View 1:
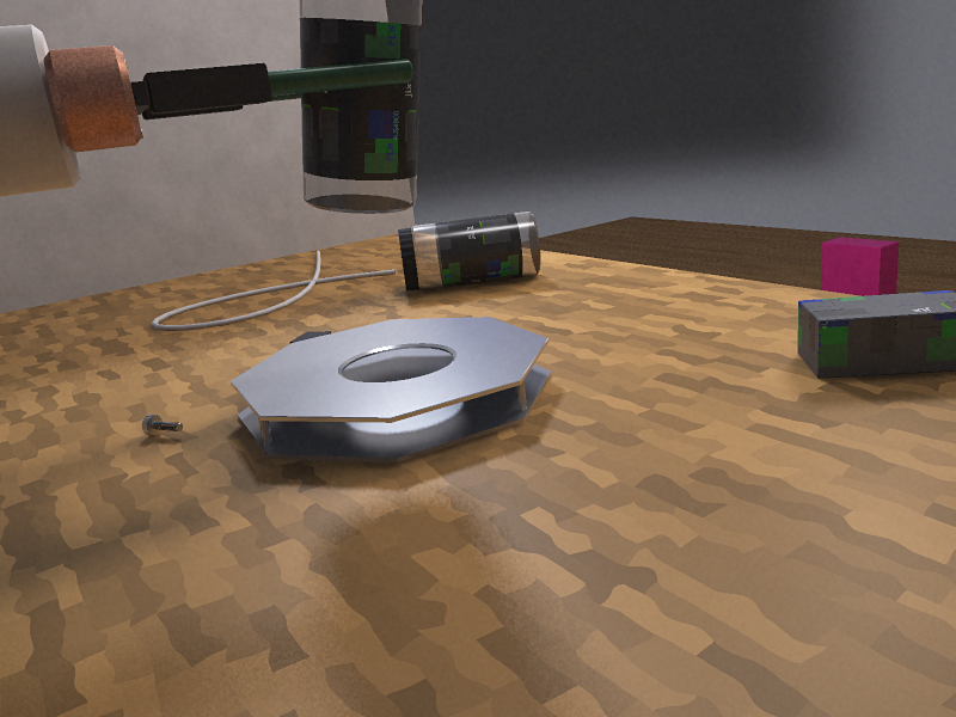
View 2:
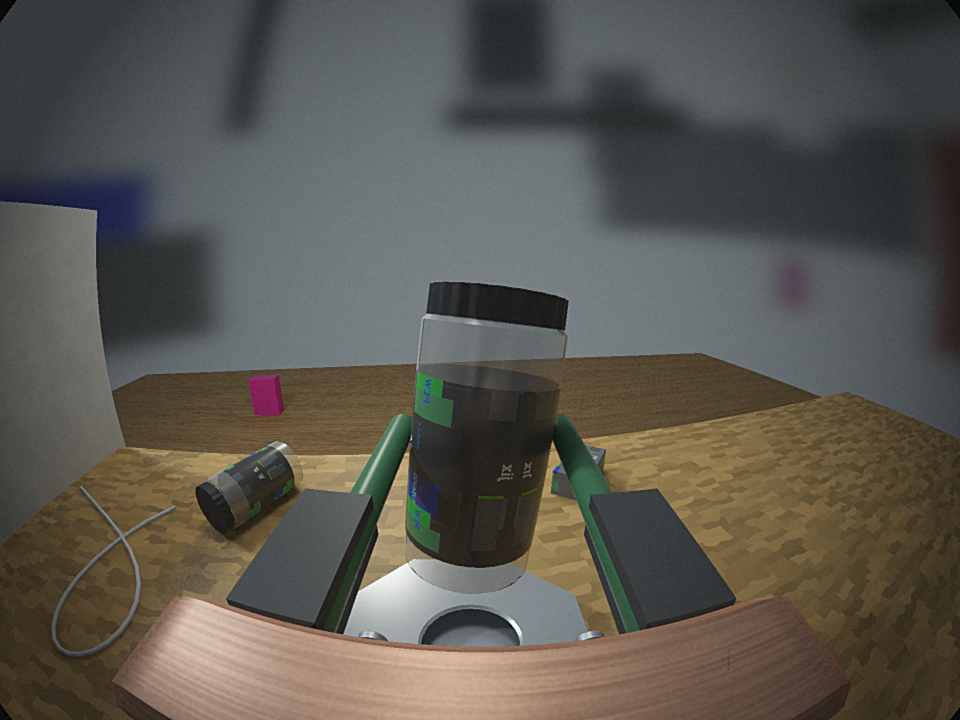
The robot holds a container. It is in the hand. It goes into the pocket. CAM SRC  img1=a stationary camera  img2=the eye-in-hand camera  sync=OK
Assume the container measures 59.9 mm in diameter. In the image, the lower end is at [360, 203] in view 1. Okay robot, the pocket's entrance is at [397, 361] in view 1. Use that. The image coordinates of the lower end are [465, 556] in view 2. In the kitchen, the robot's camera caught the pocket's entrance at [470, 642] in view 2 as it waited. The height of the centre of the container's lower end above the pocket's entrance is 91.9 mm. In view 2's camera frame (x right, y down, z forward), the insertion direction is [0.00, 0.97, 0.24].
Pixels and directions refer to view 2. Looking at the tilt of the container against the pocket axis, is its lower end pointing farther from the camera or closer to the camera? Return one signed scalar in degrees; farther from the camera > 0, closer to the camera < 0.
-7
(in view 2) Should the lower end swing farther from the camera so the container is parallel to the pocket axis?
yes
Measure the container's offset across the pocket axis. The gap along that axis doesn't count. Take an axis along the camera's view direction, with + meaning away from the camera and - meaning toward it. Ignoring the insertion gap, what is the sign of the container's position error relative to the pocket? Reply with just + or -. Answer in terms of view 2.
-
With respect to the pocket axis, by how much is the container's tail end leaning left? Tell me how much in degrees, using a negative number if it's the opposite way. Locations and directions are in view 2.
-7
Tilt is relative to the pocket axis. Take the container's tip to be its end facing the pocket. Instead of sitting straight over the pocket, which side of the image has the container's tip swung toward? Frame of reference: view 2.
Left
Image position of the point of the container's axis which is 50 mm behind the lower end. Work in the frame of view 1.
[360, 106]
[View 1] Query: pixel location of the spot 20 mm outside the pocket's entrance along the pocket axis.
[392, 328]
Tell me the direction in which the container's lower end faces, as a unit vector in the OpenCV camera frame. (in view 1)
[-0.06, 0.93, 0.36]
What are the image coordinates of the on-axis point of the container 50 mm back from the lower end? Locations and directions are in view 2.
[477, 465]
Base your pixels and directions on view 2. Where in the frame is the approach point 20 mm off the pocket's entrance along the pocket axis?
[469, 626]
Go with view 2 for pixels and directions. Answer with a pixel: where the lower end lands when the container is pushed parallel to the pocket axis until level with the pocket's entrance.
[469, 651]
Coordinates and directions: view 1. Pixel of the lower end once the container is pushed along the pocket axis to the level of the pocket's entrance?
[384, 364]
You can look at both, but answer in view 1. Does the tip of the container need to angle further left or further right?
Further right
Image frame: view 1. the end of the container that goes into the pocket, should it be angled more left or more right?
right
